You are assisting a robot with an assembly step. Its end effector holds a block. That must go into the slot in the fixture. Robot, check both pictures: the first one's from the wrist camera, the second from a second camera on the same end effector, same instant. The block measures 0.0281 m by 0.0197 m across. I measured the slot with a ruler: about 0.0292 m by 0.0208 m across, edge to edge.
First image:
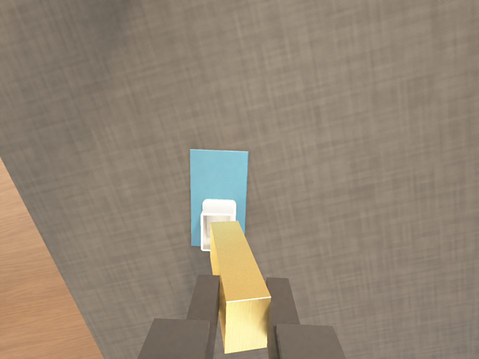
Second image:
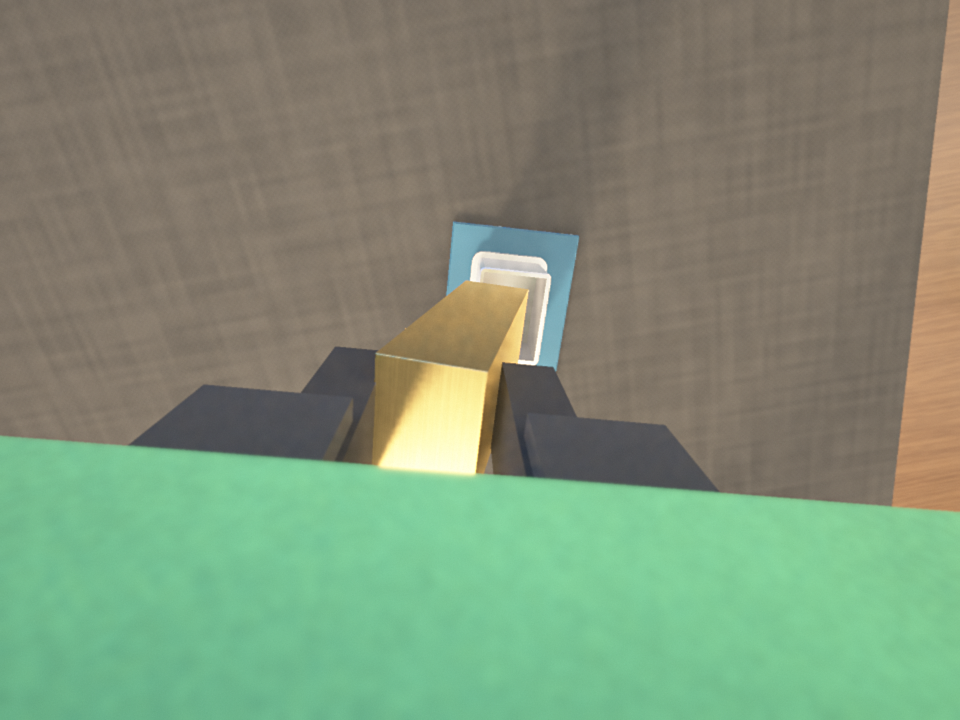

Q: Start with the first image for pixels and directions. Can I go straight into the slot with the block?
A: Not yet. Tilt the block's rear end 12 deg to the left, pivoting on its leading end. Move the block 6 mm to the left and 2 mm further from the camera. Then slide it straight in.
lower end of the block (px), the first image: (224, 239)
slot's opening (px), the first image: (216, 233)
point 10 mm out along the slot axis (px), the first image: (214, 239)
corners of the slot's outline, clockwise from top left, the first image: (202, 215), (230, 216), (229, 250), (202, 249)
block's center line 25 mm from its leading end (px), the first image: (229, 258)
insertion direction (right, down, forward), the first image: [0.02, -0.28, 0.96]
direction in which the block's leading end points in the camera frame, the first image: [-0.19, -0.28, 0.94]
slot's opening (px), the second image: (510, 318)
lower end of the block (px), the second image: (491, 328)
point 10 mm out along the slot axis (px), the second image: (512, 326)
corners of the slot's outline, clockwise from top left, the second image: (484, 271), (546, 278), (534, 361), (474, 355)
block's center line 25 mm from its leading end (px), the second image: (477, 351)
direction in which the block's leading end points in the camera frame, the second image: [0.18, -0.31, 0.94]
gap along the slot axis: 11 mm
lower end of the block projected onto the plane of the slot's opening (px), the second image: (490, 319)
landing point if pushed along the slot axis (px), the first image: (225, 232)
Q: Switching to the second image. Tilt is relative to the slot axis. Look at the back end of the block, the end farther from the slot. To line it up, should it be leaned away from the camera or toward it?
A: Away
